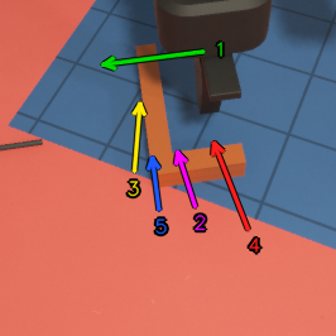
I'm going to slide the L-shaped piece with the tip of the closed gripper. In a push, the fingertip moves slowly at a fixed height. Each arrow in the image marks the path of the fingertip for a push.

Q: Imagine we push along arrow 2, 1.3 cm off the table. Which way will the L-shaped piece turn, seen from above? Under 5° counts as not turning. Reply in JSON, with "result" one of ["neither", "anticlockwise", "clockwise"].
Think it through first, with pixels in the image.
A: The push goes from [195, 206] to [177, 152].
In the image, it goes mostly up.
The center of mass is at [169, 126].
The push's line passes through the center of mass.
Pushing up, through the center of mass, slides it with almost no turn.
Answer: {"result": "neither"}
